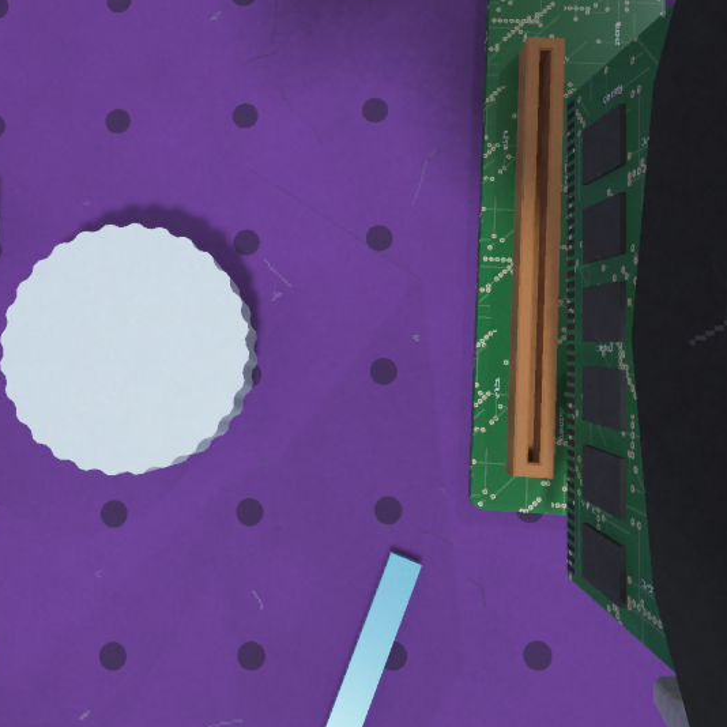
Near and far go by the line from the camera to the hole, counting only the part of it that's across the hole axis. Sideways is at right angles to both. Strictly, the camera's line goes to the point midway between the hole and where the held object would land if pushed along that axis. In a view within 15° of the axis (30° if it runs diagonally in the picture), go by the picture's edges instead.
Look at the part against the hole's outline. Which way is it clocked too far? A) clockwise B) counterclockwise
B
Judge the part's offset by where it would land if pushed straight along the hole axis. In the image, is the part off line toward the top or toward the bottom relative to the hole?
Toward the bottom
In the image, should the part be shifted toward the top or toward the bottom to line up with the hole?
Toward the top
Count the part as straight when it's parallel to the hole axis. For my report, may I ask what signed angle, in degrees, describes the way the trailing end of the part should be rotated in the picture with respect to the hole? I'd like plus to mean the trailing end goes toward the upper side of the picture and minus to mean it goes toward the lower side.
+7°
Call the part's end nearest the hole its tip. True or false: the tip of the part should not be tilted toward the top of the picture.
True
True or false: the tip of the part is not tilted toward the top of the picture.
False
